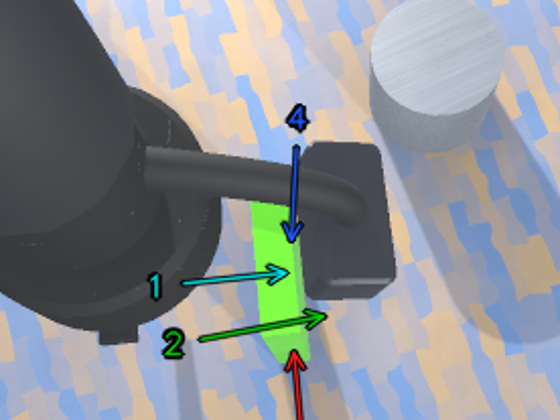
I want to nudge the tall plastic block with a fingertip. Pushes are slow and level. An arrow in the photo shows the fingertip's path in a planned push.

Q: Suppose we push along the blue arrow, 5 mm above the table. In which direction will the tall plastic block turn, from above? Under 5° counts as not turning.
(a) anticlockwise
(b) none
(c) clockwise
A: b
